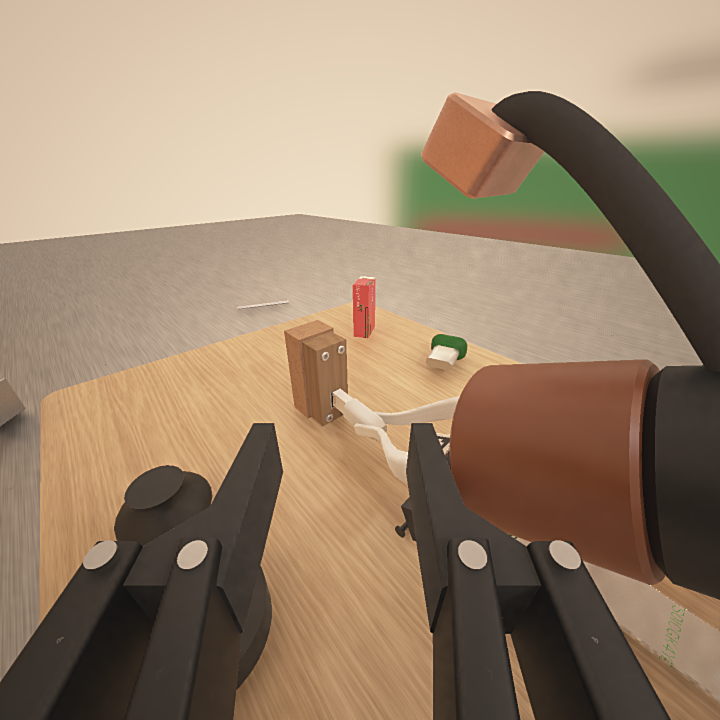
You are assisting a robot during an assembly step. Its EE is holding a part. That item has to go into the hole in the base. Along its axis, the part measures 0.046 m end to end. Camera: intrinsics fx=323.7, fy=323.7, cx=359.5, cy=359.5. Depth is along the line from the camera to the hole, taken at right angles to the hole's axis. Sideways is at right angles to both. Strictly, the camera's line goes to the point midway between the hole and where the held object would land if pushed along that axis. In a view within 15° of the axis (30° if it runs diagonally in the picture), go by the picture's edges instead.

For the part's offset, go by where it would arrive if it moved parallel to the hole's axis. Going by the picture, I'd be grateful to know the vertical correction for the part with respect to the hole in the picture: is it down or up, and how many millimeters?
Down, 1.4 mm

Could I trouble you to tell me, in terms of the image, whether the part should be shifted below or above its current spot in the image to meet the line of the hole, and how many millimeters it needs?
Below, 1.4 mm

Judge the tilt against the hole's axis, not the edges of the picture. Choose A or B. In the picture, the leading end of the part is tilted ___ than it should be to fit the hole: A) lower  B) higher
B

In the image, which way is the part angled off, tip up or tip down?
Tip up

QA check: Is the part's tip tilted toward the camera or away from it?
The tip is tilted 3° toward the camera.

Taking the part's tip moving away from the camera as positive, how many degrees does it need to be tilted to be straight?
3°
